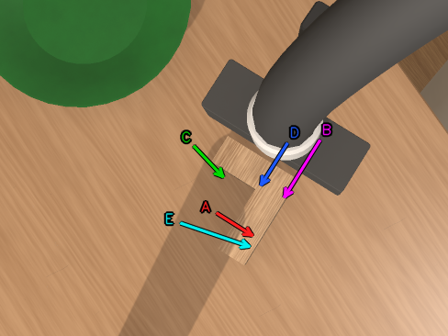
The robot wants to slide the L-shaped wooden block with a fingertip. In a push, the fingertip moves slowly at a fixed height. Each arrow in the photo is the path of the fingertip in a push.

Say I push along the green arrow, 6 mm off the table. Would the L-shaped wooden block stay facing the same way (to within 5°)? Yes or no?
Yes
